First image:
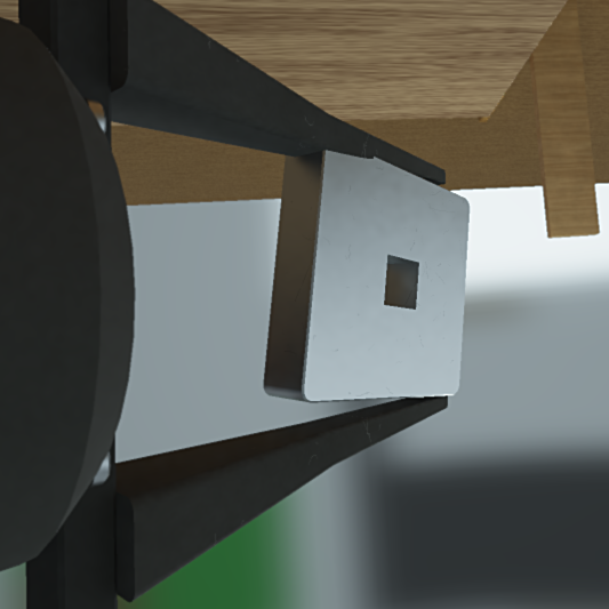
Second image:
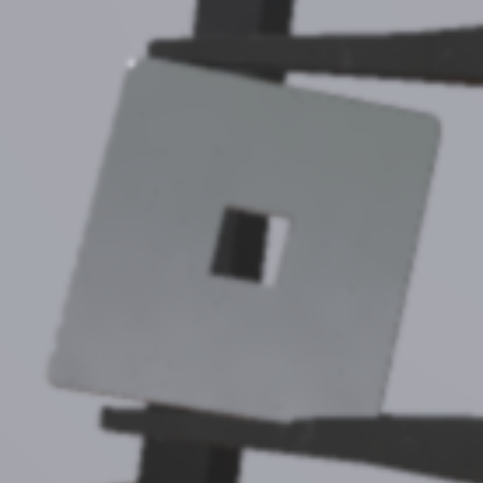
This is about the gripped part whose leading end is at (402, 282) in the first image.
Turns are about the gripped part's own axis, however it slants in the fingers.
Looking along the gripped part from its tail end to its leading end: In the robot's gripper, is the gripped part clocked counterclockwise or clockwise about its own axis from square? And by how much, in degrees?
7 degrees counterclockwise
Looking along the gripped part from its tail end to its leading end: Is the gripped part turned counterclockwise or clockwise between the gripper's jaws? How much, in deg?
7 degrees counterclockwise
